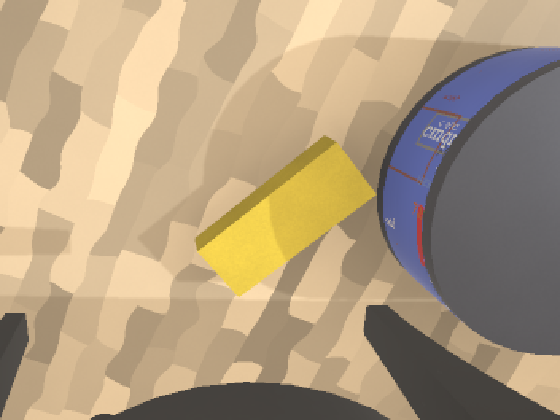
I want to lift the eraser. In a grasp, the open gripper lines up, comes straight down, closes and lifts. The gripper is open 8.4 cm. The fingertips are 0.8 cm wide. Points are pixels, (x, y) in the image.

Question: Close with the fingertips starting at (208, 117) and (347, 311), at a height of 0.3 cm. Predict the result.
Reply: It's held firmly, and lifts cleanly.
